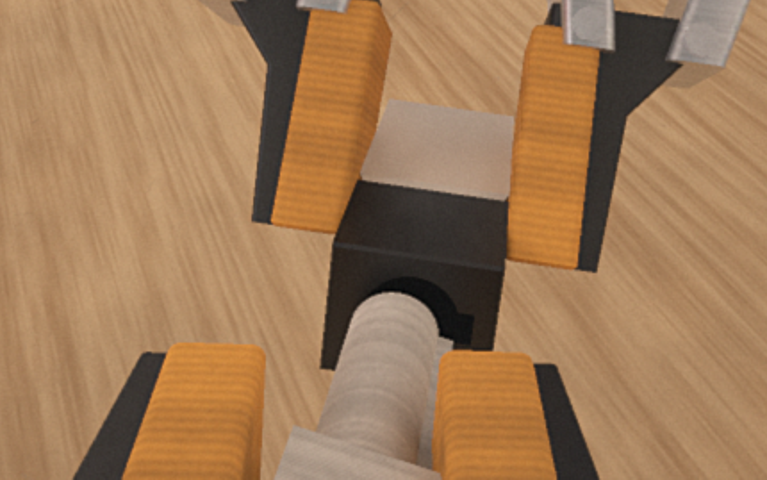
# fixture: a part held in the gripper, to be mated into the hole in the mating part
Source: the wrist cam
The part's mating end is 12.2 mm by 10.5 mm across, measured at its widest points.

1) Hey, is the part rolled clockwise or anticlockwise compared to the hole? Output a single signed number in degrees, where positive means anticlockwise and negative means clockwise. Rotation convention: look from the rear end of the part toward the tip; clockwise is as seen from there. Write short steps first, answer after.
Across its tip, its midline runs from [345, 316] to [442, 348]
Matched to the hole, that would run from [343, 324] to [444, 340]
So it's rolled about 11° clockwise
=> -11
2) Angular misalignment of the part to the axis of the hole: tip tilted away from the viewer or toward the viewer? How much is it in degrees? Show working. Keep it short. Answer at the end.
If it were straight, the part would be seen about 36° from end-on
It's seen about 36° from end-on
Its rear end leans 36 - 36 = 0°
=> 0°
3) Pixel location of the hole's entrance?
[410, 321]
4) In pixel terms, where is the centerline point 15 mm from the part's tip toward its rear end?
[372, 421]
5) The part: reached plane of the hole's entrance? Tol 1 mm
No
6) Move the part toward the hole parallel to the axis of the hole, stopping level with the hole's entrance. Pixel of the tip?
[397, 319]
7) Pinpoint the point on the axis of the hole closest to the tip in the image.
[407, 334]
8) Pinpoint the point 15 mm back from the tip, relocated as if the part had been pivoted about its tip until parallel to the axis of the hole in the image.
[373, 421]
